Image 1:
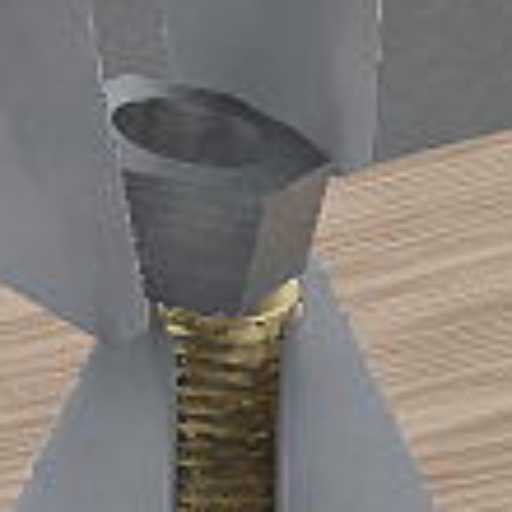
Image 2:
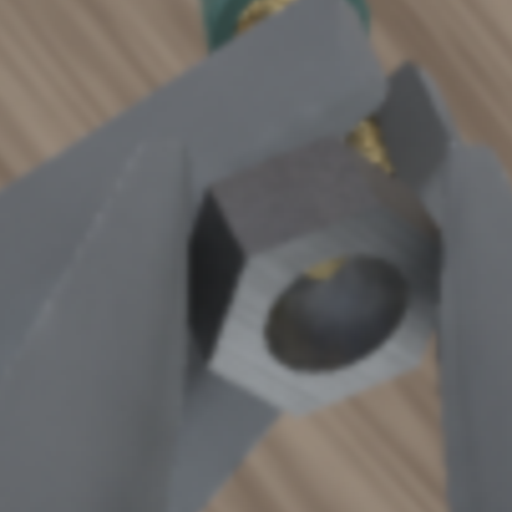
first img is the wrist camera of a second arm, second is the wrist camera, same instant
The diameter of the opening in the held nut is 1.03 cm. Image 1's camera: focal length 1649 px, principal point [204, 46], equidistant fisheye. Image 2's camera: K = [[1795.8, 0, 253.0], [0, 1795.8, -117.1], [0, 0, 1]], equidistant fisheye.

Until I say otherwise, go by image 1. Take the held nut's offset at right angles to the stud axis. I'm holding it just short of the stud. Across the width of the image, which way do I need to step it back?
To the right.
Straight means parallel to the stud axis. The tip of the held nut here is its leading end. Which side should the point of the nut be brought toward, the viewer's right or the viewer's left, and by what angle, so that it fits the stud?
The viewer's right, 12°
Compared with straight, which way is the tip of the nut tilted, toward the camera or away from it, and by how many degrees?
Toward the camera, 7°
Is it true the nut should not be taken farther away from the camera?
No
